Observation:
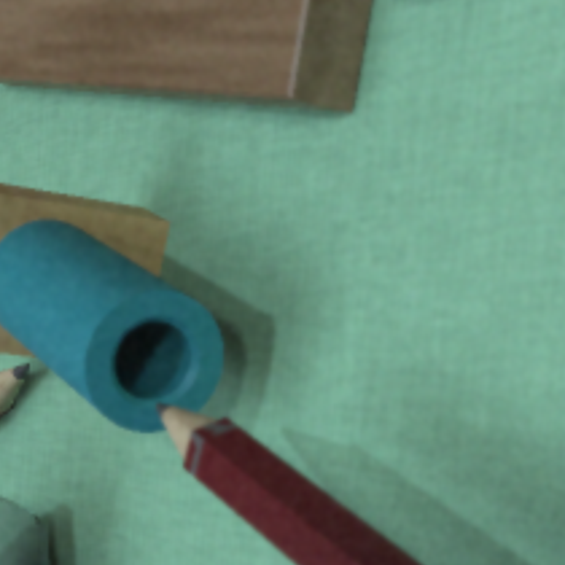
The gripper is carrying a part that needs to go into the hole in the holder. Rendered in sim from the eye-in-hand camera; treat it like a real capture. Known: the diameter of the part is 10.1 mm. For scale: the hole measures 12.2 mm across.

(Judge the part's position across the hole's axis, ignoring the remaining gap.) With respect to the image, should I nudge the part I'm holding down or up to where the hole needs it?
up
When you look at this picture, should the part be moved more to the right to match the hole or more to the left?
right
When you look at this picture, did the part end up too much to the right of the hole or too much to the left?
left
